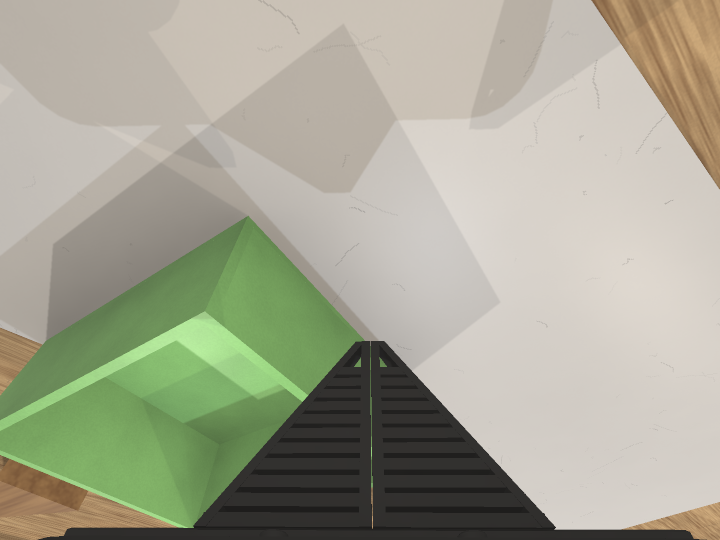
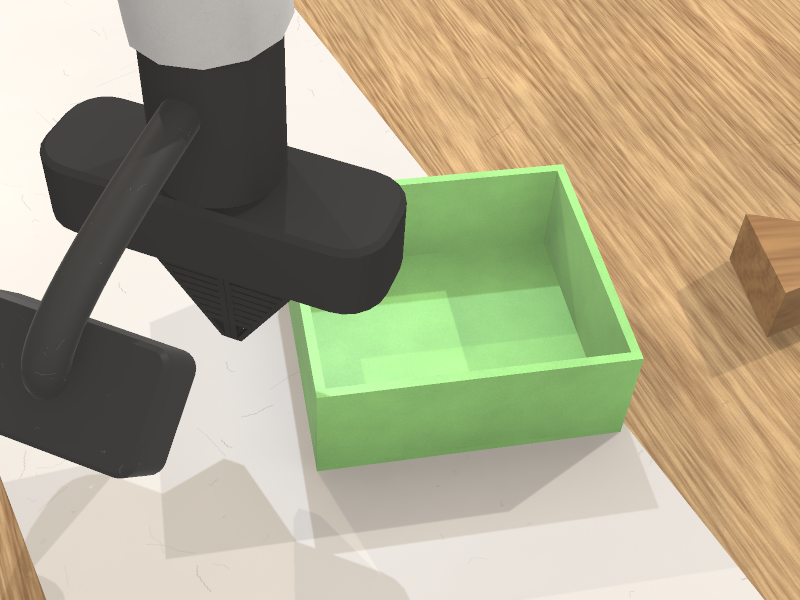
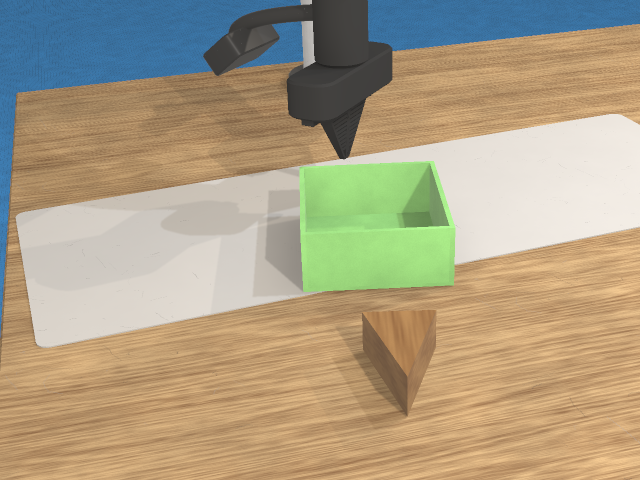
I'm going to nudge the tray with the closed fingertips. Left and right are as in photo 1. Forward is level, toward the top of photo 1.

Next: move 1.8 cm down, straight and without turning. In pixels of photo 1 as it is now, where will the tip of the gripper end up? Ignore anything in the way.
(369, 306)

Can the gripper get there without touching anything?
Yes.
